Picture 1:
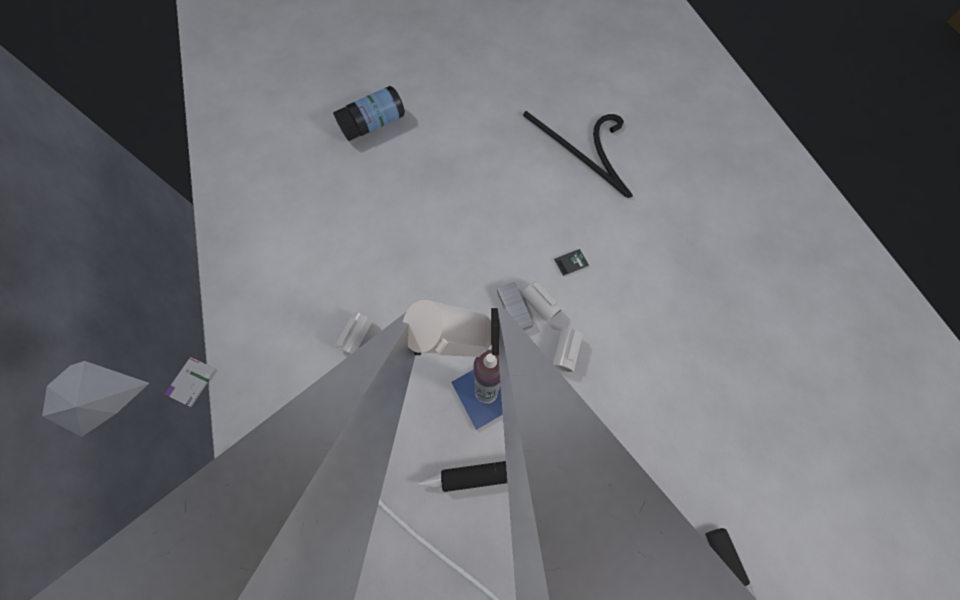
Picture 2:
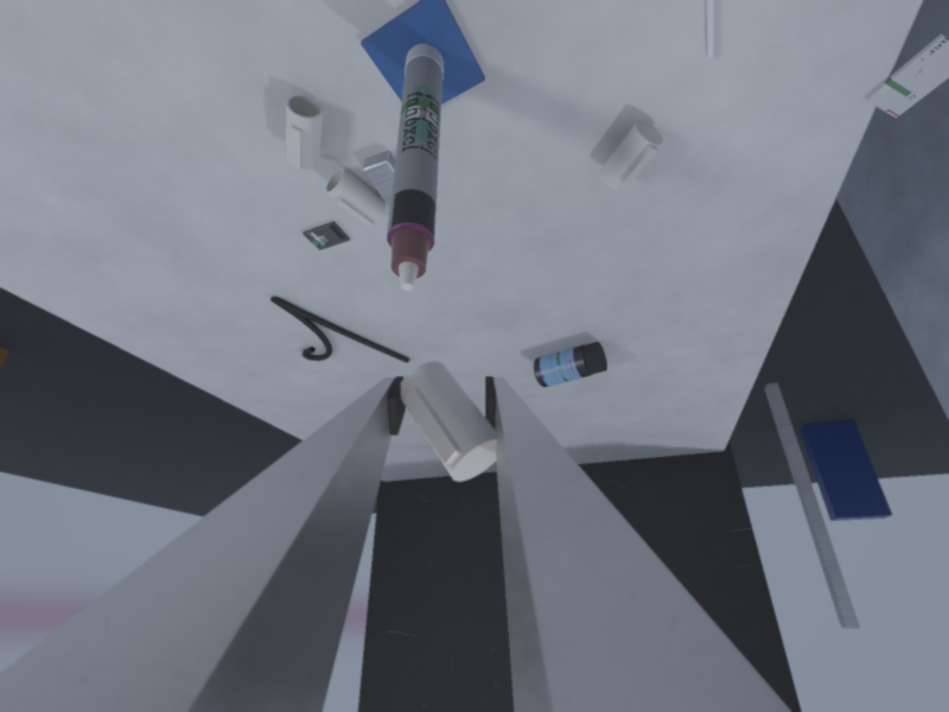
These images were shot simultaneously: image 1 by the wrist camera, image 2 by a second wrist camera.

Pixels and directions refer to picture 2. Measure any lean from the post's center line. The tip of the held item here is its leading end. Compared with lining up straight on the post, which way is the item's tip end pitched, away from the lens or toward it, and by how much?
Away from the lens, 15°
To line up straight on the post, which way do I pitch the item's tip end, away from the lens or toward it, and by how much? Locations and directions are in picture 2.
Toward the lens, 15°
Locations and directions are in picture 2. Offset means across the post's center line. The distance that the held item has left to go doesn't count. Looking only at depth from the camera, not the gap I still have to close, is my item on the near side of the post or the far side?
It's on the far side.
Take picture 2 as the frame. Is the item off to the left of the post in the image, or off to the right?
It's off to the right.
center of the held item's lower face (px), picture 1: (475, 333)
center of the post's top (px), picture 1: (490, 357)
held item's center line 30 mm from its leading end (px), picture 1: (424, 326)
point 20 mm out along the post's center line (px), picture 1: (492, 347)
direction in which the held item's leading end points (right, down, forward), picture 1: [0.53, 0.15, 0.83]
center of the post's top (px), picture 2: (407, 287)
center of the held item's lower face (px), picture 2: (422, 381)
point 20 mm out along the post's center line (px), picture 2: (403, 338)
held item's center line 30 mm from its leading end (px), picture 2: (476, 456)
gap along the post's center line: 33.9 mm
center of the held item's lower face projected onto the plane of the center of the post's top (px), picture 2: (427, 291)
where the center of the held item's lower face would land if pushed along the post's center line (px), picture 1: (476, 353)
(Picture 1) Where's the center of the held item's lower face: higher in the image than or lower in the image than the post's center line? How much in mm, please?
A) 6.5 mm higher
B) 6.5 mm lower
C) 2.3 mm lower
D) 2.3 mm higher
D
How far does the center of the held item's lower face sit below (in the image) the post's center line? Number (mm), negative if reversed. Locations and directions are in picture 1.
-2.3
